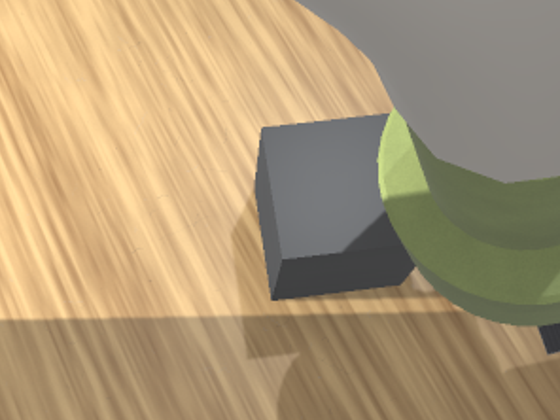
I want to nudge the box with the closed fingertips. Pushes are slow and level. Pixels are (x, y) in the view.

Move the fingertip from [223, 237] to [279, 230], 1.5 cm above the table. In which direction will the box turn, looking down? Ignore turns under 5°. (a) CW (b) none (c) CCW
b
